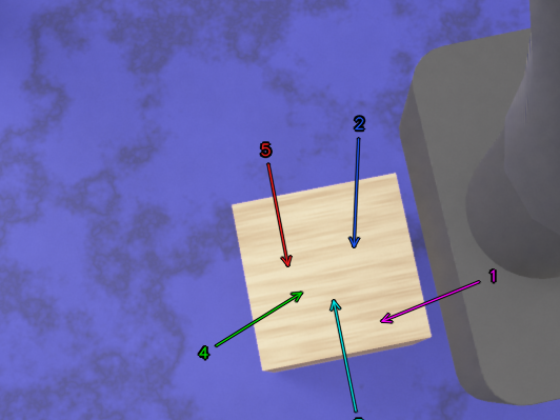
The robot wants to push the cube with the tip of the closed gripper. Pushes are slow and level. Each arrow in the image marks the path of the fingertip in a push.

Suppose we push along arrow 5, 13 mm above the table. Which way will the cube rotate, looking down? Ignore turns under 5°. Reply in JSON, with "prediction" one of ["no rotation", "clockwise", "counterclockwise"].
{"prediction": "counterclockwise"}
